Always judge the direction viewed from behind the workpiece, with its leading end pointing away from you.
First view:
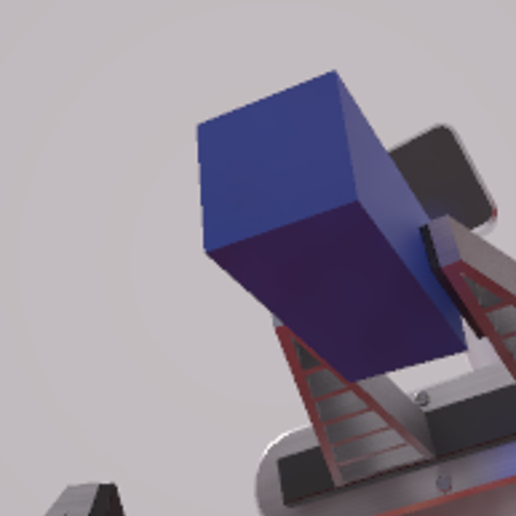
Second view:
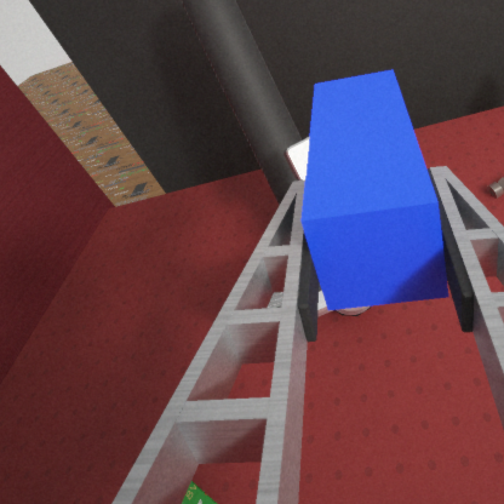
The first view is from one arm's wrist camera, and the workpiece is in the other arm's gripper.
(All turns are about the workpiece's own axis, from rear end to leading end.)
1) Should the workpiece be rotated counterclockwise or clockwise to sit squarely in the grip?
clockwise
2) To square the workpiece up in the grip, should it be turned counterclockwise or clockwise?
clockwise
